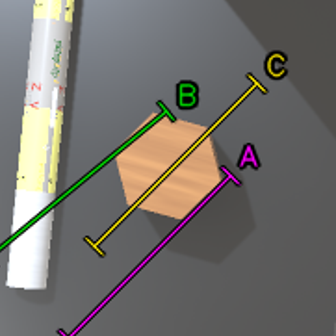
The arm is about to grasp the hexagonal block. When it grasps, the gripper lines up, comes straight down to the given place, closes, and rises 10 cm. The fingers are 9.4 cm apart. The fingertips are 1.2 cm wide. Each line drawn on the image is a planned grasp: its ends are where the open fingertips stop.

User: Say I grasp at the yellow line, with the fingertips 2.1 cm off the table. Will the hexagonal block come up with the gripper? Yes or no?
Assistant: Yes
